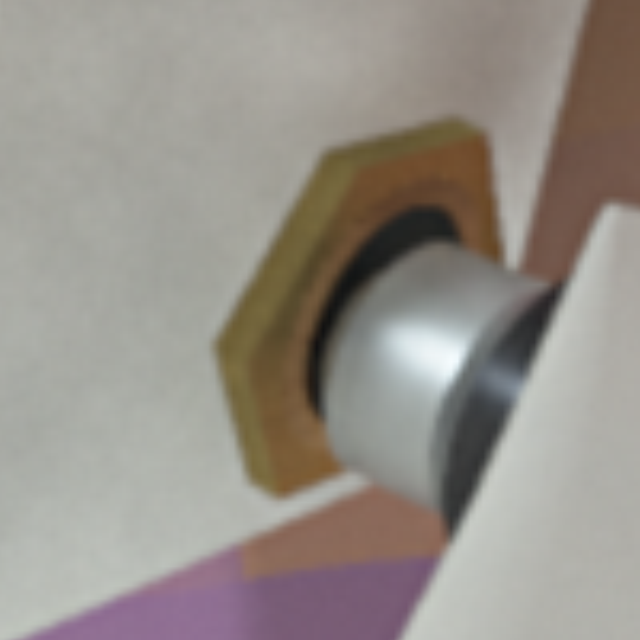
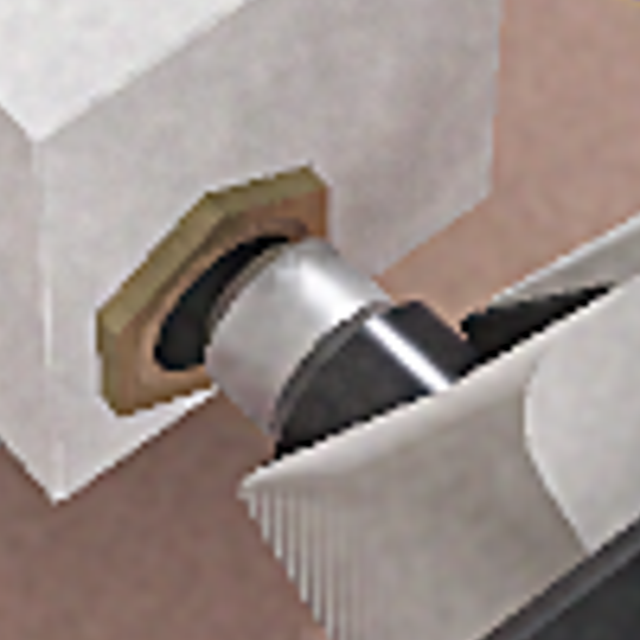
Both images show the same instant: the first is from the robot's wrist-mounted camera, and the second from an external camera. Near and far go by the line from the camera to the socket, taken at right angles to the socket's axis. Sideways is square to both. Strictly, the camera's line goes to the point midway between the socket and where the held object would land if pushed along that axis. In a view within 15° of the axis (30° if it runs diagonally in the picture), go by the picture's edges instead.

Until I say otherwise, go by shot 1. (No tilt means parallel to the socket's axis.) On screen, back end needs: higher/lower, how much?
Lower, 3°

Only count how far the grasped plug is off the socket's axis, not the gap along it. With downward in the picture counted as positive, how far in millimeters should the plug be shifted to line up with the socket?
-2.1 mm

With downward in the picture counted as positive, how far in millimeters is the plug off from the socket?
+2.1 mm

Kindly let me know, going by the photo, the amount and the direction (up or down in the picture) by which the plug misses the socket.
Down, 2.1 mm

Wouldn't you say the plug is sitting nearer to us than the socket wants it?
Yes

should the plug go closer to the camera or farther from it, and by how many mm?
farther from the camera, 5.0 mm
